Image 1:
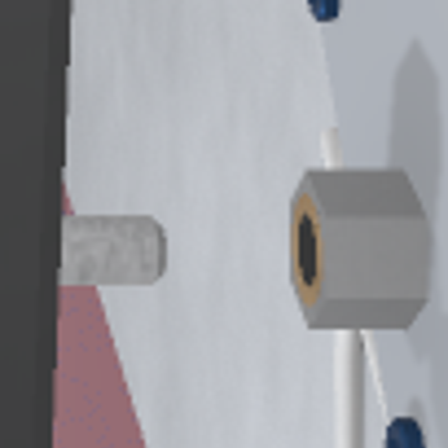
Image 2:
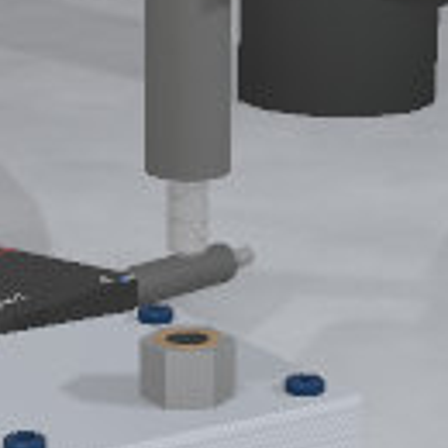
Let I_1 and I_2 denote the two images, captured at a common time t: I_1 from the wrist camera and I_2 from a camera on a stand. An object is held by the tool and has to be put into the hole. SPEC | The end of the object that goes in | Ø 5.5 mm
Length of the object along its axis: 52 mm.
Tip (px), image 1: [162, 250]
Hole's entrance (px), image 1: [307, 249]
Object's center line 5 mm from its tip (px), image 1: [101, 250]
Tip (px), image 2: [187, 253]
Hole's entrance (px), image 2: [187, 338]
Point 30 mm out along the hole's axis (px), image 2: [187, 116]
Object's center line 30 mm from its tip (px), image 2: [187, 23]
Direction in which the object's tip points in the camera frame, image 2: [-0.02, 0.93, 0.36]
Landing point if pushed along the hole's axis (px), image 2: [187, 338]
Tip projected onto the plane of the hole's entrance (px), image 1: [307, 250]

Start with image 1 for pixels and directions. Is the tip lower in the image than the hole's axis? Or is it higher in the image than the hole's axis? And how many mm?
0 mm
